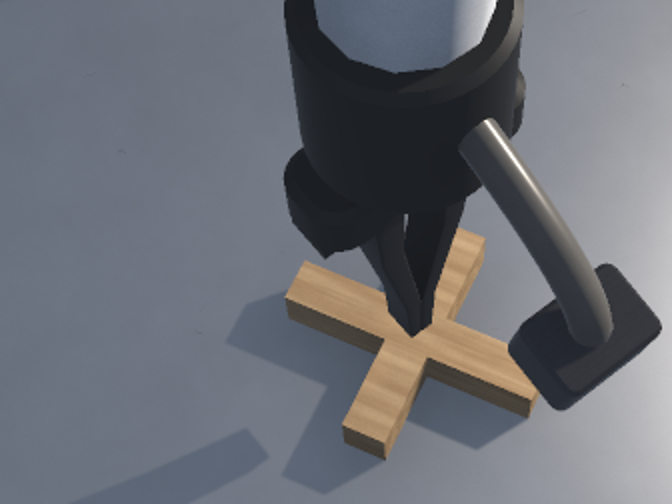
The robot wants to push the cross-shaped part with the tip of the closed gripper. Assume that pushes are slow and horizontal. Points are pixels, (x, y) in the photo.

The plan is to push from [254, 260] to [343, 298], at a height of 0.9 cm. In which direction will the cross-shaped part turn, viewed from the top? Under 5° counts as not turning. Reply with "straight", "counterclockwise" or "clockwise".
straight
